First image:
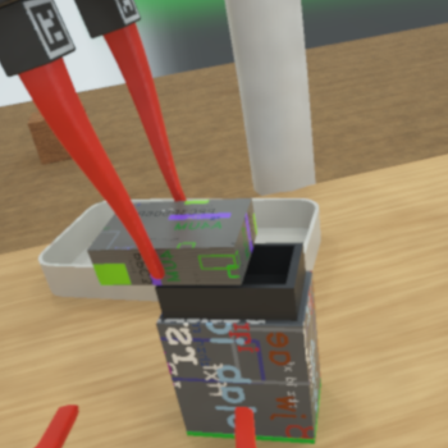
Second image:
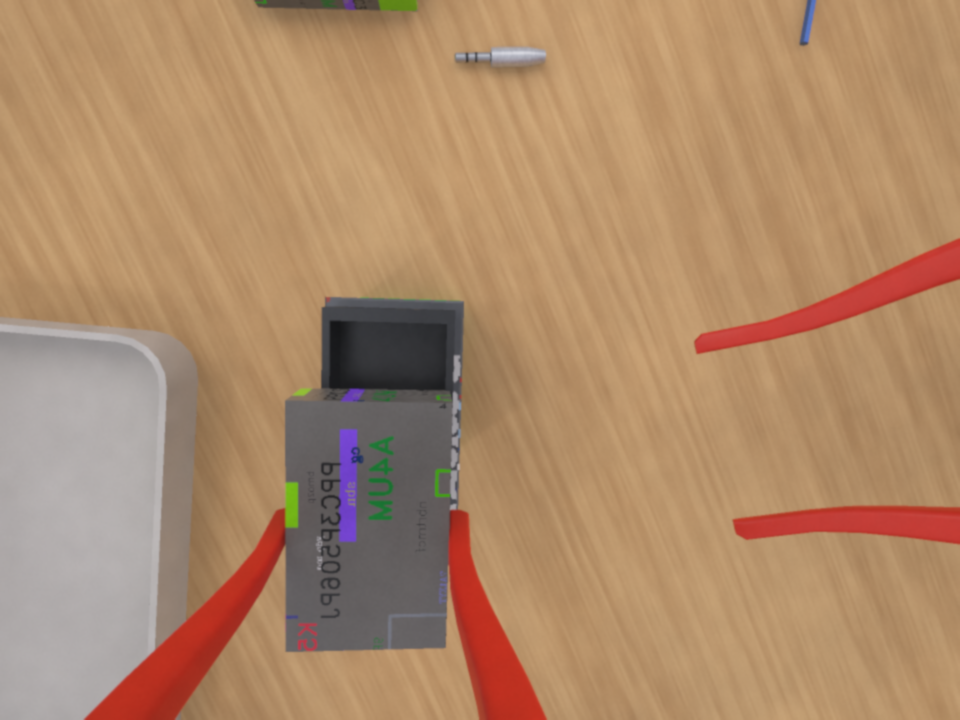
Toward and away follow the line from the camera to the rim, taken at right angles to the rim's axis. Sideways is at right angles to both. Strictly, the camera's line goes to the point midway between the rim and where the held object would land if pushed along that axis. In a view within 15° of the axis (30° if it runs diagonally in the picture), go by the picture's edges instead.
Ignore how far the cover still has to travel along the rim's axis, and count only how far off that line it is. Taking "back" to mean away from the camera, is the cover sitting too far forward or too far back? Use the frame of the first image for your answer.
too far back

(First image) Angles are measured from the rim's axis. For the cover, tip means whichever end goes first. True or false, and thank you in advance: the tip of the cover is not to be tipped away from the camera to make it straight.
True

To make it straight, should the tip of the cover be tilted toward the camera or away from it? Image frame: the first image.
The tip should be tilted 2° toward the camera.

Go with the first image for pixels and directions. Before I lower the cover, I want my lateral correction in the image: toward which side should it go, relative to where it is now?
The right.

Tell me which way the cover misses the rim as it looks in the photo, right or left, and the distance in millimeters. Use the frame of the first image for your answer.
Left, 19.9 millimeters

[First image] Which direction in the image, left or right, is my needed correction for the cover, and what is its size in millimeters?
Right, 19.9 mm
